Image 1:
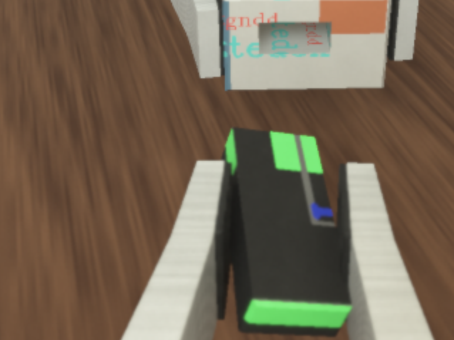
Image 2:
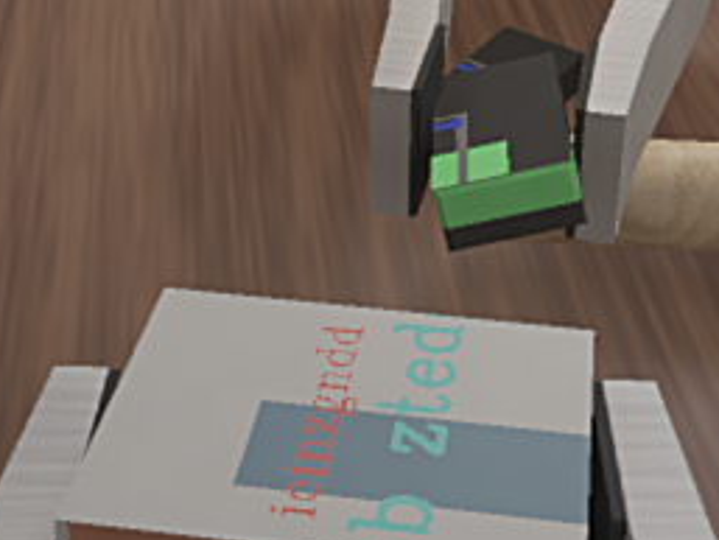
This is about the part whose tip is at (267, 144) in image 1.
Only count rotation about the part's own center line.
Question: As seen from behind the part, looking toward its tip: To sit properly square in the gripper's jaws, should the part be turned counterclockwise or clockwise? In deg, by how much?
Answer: Counterclockwise, 17 degrees
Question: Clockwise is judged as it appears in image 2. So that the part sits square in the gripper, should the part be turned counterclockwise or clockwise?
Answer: Clockwise
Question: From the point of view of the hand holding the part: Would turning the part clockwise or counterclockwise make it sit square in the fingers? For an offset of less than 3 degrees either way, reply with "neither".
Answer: Counterclockwise
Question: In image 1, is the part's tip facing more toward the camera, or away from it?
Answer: Away
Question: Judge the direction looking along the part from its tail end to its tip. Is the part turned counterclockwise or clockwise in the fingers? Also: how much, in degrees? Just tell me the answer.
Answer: Clockwise, 17 degrees
